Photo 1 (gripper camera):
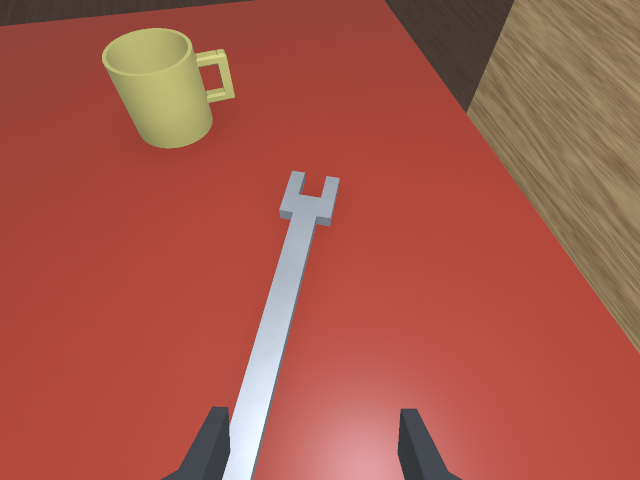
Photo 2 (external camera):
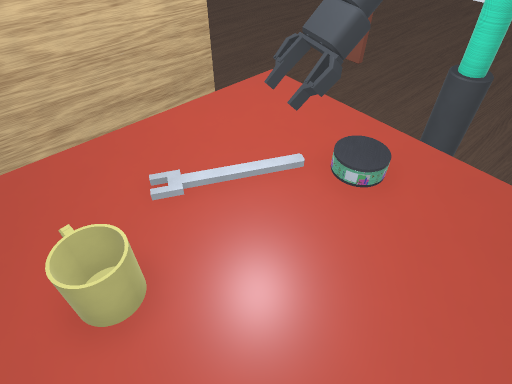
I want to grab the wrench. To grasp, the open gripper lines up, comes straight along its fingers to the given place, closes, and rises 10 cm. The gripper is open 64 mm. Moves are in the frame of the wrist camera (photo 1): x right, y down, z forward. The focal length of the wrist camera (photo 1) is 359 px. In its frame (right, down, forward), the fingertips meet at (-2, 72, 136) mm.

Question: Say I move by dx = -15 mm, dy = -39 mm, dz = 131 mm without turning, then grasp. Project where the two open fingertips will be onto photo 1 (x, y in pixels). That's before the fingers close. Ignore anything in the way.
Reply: (253, 283) and (339, 284)

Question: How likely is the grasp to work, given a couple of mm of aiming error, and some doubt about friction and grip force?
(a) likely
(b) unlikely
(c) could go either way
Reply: a
